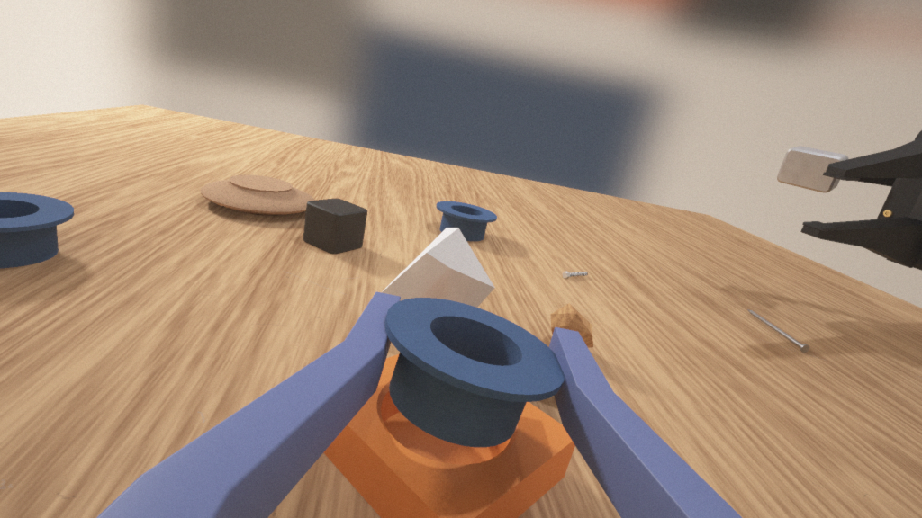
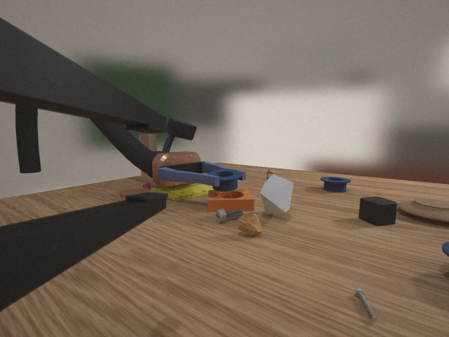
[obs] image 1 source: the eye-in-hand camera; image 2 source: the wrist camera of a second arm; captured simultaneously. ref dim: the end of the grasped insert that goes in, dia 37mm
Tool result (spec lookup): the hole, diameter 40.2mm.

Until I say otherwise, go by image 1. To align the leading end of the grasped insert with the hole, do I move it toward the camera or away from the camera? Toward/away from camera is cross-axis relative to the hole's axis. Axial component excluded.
away

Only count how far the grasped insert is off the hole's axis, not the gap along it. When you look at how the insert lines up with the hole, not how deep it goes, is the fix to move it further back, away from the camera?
Yes

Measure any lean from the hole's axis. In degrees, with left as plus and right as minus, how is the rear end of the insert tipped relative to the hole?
-6.0°

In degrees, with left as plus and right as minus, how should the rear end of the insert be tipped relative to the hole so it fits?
+6.0°

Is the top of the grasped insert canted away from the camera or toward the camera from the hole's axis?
away

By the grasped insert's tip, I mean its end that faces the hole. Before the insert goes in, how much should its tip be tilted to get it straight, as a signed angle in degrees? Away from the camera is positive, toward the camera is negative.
+5.0°
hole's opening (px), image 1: (448, 410)
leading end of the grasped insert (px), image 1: (453, 401)
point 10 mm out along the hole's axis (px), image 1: (454, 383)
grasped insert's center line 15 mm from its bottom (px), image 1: (470, 355)
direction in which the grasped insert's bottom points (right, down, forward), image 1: [-0.32, 0.92, 0.24]
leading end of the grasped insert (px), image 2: (225, 186)
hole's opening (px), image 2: (229, 194)
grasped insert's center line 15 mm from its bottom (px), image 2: (224, 177)
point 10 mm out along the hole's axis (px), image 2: (229, 187)
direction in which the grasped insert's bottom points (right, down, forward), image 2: [0.03, 0.96, 0.28]
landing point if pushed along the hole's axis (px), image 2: (225, 193)
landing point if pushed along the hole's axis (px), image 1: (446, 429)

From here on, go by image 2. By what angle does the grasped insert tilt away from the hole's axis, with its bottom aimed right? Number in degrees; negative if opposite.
1.5

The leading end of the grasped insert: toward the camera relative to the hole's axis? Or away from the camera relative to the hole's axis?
away

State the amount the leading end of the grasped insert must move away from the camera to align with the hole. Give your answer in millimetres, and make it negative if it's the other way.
-6.1

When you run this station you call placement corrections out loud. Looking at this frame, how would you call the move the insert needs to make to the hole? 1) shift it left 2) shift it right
2
